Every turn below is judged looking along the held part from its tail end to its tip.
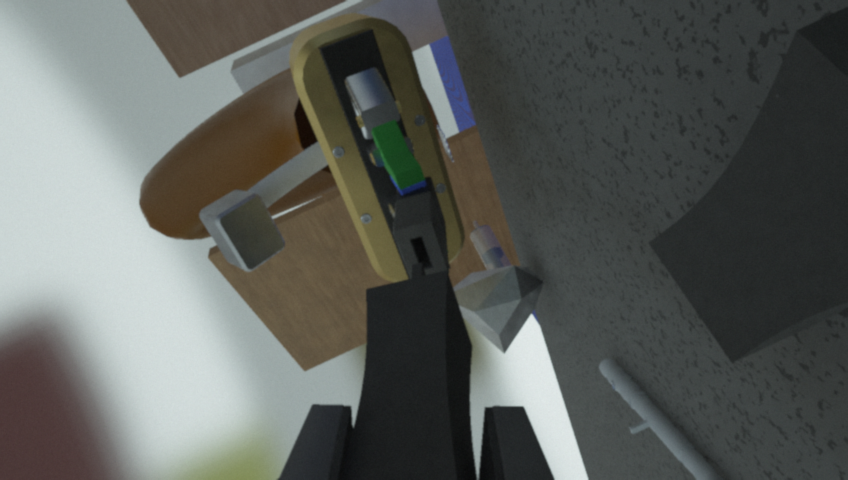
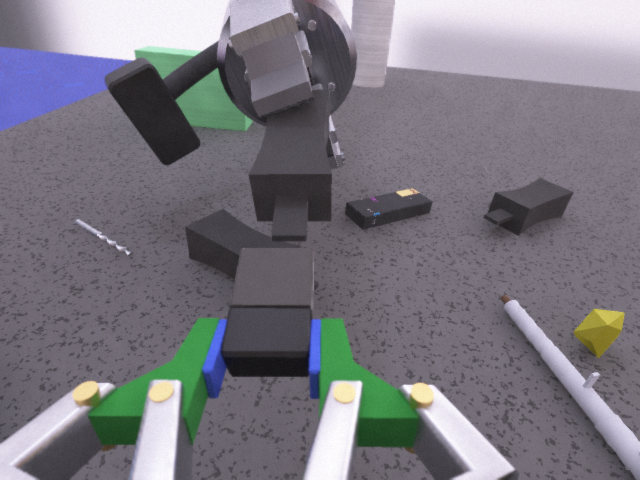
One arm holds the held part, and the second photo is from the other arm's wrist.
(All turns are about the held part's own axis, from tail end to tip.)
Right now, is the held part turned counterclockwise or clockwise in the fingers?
Counterclockwise
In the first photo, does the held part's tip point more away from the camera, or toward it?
Away
